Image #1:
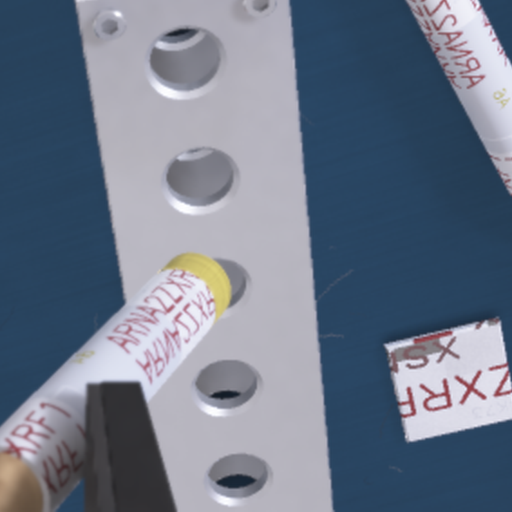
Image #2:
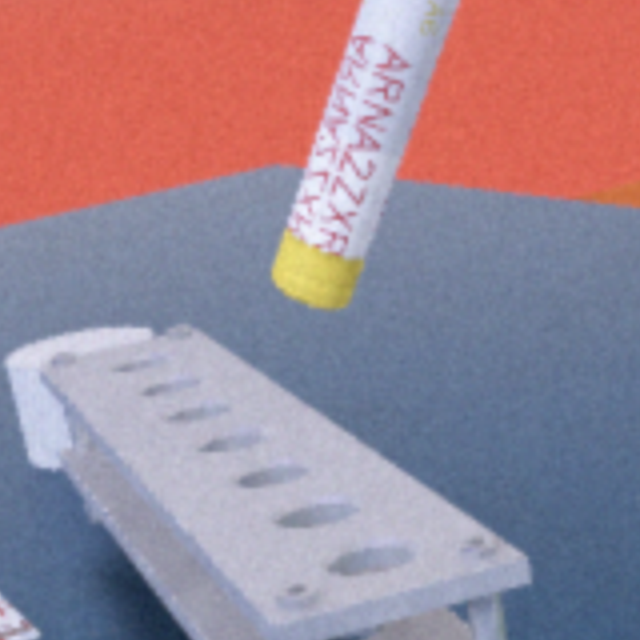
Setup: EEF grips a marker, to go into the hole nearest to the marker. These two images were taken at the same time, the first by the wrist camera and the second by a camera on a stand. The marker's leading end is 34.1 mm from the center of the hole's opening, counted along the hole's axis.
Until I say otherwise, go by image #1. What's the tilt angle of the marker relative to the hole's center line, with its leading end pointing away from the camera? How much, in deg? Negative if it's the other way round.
+18
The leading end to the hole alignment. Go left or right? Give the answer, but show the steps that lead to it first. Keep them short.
Leading end at [198, 284], hole at [200, 181]
Gap along the axis ≈ 34.1 mm
Pushed straight in, it lands at [177, 180]
Its miss has a component of 22.2 px left
Scale that way ≈ 5.16 px/mm
Offset = 22.2 / 5.16 = 4.3 mm
So: right
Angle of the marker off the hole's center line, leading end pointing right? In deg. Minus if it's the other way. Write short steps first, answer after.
Leading end at [198, 284]
50 mm back along its center line: [77, 414]
If it were straight, that would be at [239, 496]
The difference has a component of 141.1 px left
At about 7.09 px/mm, that's 141.1 / 7.09 = 19.9 mm
Its rear end leans asin(19.9 / 50) = 23° that way, so its leading end points right
So: +23
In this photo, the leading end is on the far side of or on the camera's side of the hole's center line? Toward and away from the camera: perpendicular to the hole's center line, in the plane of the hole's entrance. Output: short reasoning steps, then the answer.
Image #1: leading end at [198, 284], hole at [200, 181]
Image #2: leading end at [308, 293], hole at [317, 510]
Let g be the gap along the axis, d the offset away from image #1's camera, and s the offset to the right in image #1
s ≈ -4.3 mm
In image #1 it looks 17.4 mm out along the axis: 0.54 g + 0.84 d + 0.01 s = 17.4
In image #2 it looks 32.6 mm out along the axis: 0.95 g + 0.29 d - 0.1 s = 32.6
Solving: g = 34.2 mm, d = -1.2 mm
So: camera's side
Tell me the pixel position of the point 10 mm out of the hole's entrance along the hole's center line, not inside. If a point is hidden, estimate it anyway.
[206, 209]
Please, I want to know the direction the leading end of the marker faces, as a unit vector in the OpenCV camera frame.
[0.45, -0.24, 0.86]
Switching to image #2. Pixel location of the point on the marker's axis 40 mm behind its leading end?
[399, 35]
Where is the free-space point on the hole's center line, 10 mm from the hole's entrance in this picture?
[306, 450]
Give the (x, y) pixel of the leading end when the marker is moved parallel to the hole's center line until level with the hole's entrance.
[344, 505]
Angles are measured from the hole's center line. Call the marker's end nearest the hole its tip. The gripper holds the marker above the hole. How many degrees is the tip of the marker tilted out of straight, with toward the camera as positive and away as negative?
-9°
